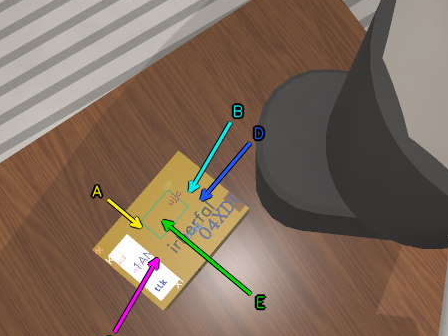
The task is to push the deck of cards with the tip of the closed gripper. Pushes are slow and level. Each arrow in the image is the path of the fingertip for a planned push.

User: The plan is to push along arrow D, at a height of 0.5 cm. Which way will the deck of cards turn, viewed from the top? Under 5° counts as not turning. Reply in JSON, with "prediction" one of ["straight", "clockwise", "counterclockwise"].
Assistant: {"prediction": "straight"}
